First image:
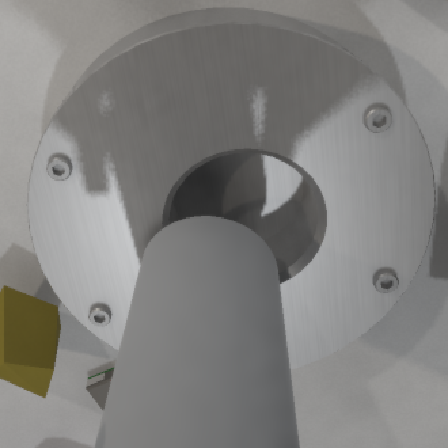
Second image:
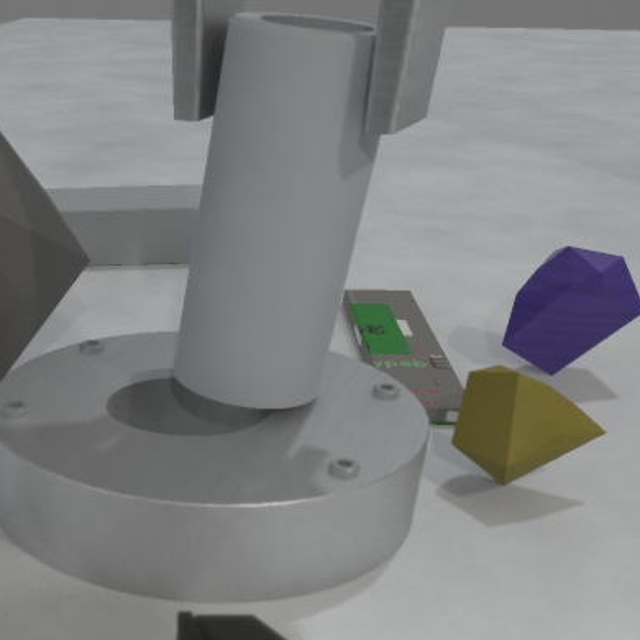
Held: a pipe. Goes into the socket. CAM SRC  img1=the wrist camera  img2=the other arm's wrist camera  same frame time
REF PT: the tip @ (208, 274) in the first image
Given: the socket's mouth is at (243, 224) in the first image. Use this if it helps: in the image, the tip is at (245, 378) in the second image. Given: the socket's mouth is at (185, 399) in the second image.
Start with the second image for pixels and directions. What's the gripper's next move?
Tilt the pipe's rear end 5° left, pivoting on its tip. Shift the pipe 15 mm left and 9 mm to the near side. Then slide it straight in.

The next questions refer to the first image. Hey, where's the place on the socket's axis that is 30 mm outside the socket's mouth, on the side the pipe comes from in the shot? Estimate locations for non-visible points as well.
(258, 296)

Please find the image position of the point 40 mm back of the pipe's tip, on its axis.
(200, 398)

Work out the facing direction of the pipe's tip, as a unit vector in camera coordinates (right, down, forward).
[0.14, -0.38, 0.91]

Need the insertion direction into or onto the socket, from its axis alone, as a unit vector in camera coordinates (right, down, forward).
[0.05, -0.35, 0.94]

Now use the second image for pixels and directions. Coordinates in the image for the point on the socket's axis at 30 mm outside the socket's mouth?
(193, 284)

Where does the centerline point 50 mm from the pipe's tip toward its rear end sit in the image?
(285, 180)

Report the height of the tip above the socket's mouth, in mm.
3 mm

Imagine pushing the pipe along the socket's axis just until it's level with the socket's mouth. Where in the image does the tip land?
(244, 389)

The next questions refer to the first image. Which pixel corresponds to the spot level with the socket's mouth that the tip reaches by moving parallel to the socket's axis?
(208, 267)

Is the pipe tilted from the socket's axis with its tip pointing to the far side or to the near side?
Near side
